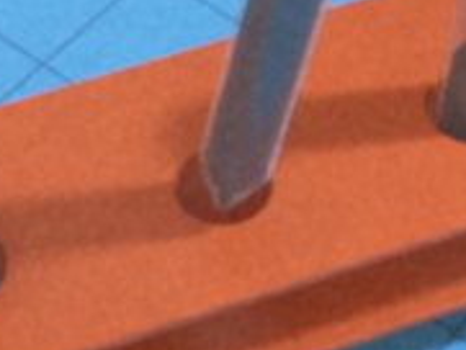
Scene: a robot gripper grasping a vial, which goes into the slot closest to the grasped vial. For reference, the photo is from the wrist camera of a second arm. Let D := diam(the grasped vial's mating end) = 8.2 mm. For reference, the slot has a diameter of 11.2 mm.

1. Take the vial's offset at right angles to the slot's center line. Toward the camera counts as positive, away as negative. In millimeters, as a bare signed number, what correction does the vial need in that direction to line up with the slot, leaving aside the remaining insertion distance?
-2.8
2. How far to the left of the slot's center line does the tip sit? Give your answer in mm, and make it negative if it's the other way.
0.0
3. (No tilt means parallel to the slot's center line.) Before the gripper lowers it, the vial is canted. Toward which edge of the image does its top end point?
Right
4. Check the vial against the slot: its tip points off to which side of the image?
Left
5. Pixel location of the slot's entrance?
(222, 184)
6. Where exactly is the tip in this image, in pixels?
(223, 202)
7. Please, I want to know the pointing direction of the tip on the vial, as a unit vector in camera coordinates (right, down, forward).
[-0.16, 0.59, 0.79]
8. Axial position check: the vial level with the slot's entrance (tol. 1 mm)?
Yes
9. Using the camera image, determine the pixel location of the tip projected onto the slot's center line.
(222, 182)
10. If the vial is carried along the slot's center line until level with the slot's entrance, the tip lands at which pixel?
(223, 204)
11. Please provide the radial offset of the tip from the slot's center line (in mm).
2.8 mm
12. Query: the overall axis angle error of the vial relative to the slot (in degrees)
11°
